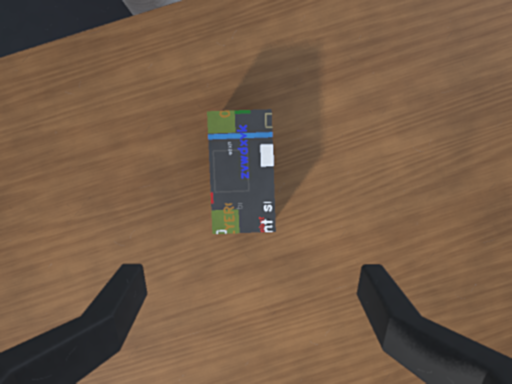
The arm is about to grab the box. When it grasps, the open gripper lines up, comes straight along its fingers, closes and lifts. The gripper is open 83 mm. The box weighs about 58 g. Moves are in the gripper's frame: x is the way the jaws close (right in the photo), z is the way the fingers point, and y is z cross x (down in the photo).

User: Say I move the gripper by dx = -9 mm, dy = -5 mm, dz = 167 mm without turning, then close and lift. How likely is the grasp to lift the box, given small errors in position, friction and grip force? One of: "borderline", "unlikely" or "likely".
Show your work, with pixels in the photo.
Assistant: Open fingertips: (198, 154) and (289, 155)
Their height above the table: 14 mm
Way in: clear.
The fingers overlap it by 37 mm from their tips.
Width at the pads: 51 mm
Once gripped, the pads press on it head-on.
Weight: about 58 g
Center of mass: (242, 172)
The pads can hold that.
Answer: likely

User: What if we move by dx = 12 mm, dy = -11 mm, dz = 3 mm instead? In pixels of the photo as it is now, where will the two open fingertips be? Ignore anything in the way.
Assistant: (174, 252) and (391, 252)

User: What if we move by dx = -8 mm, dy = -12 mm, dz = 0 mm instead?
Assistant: (120, 254) and (342, 255)

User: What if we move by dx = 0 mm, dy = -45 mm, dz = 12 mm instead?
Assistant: (139, 158) and (365, 159)

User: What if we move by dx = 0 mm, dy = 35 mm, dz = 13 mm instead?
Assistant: (164, 321) and (339, 321)

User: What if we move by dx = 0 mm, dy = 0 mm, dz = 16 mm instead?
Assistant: (158, 255) and (346, 256)

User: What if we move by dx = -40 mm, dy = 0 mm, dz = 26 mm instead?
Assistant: (78, 243) and (255, 243)

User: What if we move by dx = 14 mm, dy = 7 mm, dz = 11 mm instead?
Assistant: (189, 276) and (381, 276)

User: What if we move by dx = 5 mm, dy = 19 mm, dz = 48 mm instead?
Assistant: (187, 250) and (333, 251)
